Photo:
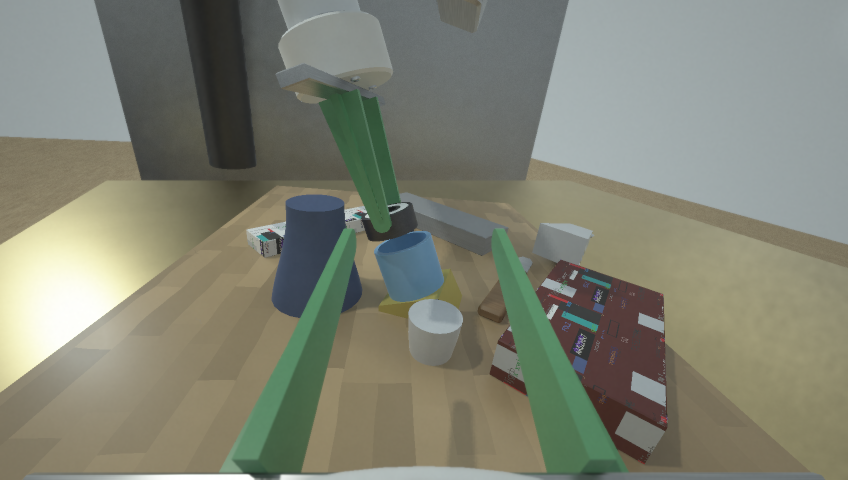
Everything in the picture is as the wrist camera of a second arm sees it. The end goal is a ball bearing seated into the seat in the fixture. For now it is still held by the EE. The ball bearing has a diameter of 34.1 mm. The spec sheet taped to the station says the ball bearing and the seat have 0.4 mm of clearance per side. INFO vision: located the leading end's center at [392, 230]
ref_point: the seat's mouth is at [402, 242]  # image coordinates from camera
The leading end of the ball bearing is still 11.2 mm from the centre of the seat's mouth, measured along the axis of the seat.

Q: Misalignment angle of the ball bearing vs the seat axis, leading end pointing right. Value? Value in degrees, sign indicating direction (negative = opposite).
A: -2

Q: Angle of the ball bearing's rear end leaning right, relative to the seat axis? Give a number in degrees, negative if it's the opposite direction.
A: 2

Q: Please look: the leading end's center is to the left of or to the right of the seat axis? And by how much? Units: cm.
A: Left, 0.37 cm

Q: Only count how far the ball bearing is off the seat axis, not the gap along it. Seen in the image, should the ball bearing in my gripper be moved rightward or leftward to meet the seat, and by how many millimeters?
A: Rightward, 3.7 mm

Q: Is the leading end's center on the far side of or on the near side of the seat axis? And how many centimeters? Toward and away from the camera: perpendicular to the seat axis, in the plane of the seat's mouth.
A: Can't tell exactly from this view: probably between 0.90 cm to the near side and 0.20 cm to the far side. A closer look or another angle would help.
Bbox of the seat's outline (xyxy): [378, 232, 426, 252]
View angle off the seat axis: 74°
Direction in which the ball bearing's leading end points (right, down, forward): [0.25, 0.92, 0.32]
